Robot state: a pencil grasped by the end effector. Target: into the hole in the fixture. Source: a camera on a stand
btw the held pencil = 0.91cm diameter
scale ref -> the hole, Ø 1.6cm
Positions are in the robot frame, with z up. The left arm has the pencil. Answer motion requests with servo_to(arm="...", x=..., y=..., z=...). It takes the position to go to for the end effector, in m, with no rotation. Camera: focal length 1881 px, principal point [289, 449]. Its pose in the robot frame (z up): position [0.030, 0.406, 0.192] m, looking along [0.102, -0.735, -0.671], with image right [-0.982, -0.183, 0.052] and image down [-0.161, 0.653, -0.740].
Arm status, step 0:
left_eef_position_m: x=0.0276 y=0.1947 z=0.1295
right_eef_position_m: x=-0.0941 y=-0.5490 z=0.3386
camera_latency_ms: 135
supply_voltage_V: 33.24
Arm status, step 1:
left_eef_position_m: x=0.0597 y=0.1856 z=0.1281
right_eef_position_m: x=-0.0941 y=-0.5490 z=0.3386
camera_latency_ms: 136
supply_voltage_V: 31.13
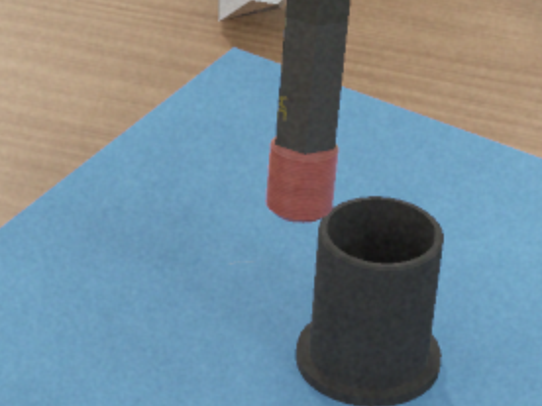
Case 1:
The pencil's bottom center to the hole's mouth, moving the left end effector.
servo_to(arm="left", x=0.0495, y=0.1702, z=0.1159)
